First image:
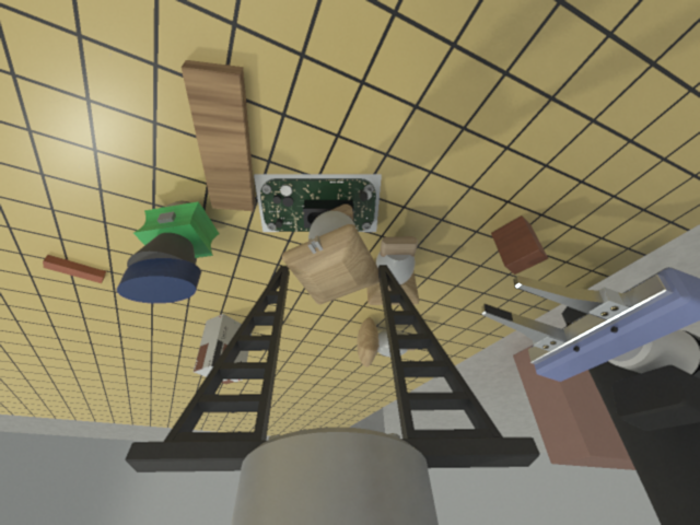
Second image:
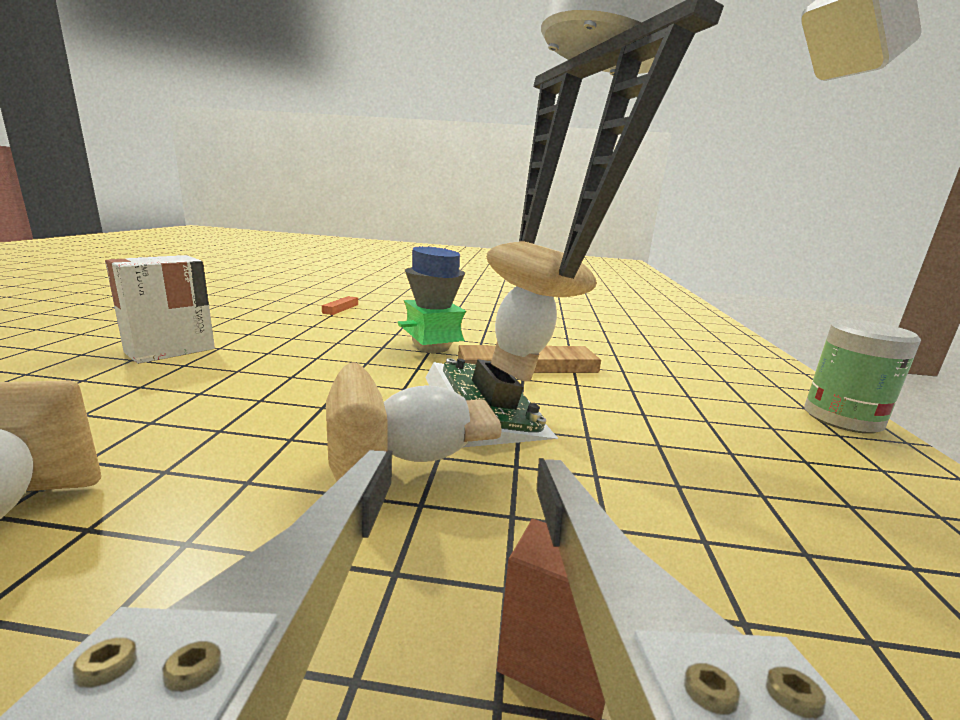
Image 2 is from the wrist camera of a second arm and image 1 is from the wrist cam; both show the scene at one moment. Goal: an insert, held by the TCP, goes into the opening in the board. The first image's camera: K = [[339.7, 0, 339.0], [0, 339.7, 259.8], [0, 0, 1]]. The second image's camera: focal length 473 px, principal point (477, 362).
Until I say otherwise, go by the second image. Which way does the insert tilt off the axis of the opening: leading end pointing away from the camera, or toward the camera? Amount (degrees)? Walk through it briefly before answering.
If it were straight, the insert would be seen about 74° from end-on
It's seen about 74° from end-on
Its tail end leans 74 - 74 = 0°
Final answer: 0°
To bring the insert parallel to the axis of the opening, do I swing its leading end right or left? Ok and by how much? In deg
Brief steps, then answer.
Leading end at (510, 371)
50 mm back along its center line: (538, 279)
If it were straight, that would be at (538, 279)
The difference has a component of 0.0 px left
At about 2.01 px/mm, that's 0.0 / 2.01 = 0.0 mm
Its tail end leans asin(0.0 / 50) = 0° that way
Final answer: 0°
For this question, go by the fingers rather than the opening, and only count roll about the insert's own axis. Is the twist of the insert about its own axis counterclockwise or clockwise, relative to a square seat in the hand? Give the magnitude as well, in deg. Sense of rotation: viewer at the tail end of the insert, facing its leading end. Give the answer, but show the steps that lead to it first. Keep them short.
Across its leading end, its midline runs from (493, 362) to (527, 381)
Square in the fingers, that would run from (502, 363) to (518, 380)
So it's rolled about 27° counterclockwise
Final answer: counterclockwise, 27°
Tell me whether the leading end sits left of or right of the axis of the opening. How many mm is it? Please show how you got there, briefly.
Leading end at (510, 371), opening at (499, 372)
Gap along the axis ≈ 2.3 mm
Pushed straight in, it lands at (509, 375)
Its miss has a component of 10.1 px right
Scale that way ≈ 1.89 px/mm
Offset = 10.1 / 1.89 = 5.3 mm
Final answer: right, 5.3 mm
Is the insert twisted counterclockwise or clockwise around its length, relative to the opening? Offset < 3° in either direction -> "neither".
counterclockwise
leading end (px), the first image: (333, 214)
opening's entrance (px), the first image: (328, 218)
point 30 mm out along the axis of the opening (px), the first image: (328, 244)
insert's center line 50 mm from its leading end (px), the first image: (333, 261)
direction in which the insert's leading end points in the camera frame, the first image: [-0.02, -0.62, 0.78]
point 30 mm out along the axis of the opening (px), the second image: (515, 318)
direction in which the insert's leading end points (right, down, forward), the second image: [-0.26, 0.92, 0.28]
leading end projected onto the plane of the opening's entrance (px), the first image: (333, 213)
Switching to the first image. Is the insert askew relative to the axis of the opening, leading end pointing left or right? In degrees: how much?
0°
